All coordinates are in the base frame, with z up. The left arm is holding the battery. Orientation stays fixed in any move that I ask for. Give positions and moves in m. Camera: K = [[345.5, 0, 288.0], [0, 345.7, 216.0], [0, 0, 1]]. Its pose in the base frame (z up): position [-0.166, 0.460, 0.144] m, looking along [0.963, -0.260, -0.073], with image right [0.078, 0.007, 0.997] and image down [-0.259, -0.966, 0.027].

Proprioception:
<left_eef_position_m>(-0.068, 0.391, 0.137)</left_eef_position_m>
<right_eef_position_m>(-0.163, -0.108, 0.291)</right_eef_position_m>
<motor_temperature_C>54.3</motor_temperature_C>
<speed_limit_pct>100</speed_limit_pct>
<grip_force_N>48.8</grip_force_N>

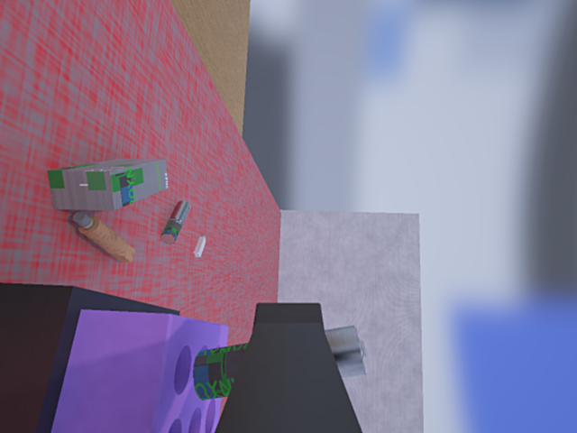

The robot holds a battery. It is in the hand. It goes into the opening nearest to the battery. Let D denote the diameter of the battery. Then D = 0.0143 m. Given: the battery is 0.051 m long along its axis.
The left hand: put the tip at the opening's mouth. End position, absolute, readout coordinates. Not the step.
(-0.062, 0.387, 0.129)

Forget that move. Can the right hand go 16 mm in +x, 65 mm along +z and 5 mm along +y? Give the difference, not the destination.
(0.016, 0.005, 0.065)
